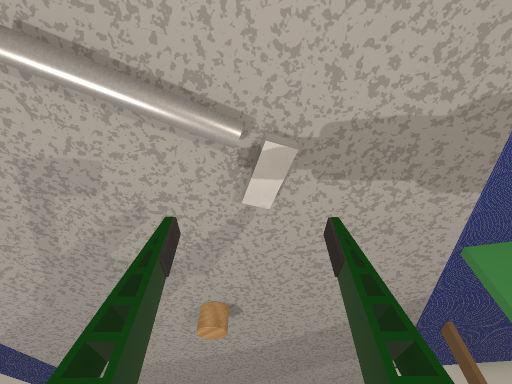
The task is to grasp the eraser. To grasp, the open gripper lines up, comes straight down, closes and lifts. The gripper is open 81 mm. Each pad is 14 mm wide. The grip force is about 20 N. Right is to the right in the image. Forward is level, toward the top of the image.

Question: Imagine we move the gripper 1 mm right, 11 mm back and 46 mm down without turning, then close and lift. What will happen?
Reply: The fingers miss it, and close on air.

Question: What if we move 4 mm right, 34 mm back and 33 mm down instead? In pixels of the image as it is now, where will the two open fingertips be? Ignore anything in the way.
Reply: (204, 222) and (313, 222)

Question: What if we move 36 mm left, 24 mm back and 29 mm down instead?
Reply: (143, 217) and (259, 218)
